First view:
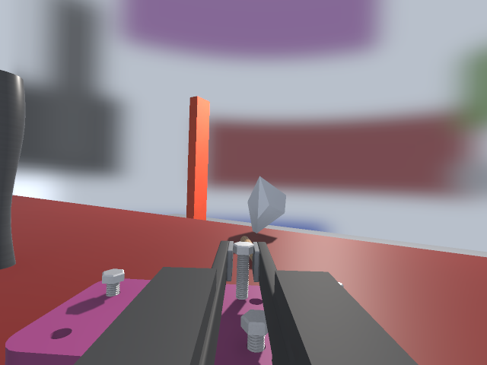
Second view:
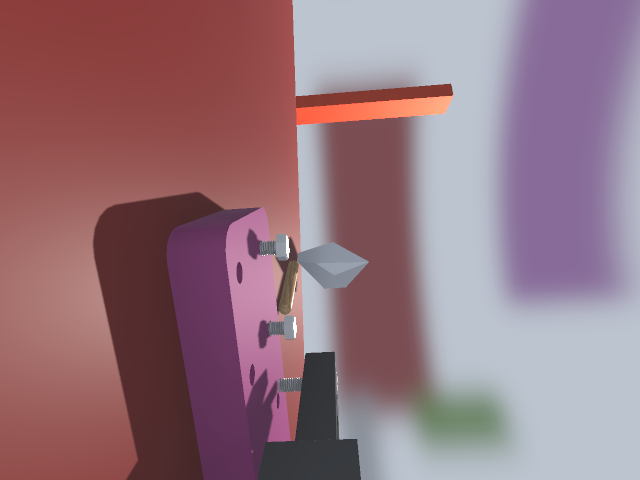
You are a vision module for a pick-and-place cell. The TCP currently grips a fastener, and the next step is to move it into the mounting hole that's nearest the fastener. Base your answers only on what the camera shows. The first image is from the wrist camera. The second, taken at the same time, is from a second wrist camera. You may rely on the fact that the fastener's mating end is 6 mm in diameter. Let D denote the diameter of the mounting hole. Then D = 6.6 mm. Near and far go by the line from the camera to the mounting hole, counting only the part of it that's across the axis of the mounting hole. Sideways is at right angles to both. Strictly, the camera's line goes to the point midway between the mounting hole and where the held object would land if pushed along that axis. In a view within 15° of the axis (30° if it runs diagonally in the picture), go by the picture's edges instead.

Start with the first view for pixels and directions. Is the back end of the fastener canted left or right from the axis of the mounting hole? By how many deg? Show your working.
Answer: Tip at [241, 297]
20 mm back along its center line: [243, 255]
If it were straight, that would be at [243, 255]
The difference has a component of 0.0 px right
At about 2.12 px/mm, that's 0.0 / 2.12 = 0.0 mm
Its back end leans asin(0.0 / 20) = 0° that way
Final answer: 0 degrees
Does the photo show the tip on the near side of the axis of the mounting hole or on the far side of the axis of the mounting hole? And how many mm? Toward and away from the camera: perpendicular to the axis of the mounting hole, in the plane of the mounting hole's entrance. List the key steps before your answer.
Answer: The first view: tip at [241, 297], mounting hole at [256, 301]
The second view: tip at [279, 385], mounting hole at [278, 400]
Let g be the gap along the axis, d the offset away from the first view's camera, and s the offset to the right in the first view
s ≈ -6.7 mm
In the first view it looks 1.5 mm out along the axis: 0.91 g + 0.42 d + 0.01 s = 1.5
In the second view it looks -6.2 mm across the axis (down is positive): -0.61 d + 0.79 s = -6.2
Solving: g = 1.0 mm, d = 1.5 mm
Final answer: 1.5 mm to the far side
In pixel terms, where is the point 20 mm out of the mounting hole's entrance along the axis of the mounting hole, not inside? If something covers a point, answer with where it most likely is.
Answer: [257, 258]
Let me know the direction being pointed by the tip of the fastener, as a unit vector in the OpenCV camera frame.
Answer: [-0.03, 1.00, 0.02]
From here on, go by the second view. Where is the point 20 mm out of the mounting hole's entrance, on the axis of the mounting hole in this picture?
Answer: [323, 398]
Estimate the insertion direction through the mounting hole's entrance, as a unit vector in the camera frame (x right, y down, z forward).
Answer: [-1.00, 0.06, 0.05]
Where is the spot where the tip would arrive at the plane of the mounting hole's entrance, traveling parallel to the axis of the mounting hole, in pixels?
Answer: [277, 385]
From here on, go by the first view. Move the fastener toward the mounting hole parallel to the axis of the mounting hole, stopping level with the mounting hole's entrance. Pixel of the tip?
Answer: [241, 299]
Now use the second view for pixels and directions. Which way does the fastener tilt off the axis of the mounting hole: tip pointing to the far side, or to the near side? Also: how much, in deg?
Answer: 0 degrees
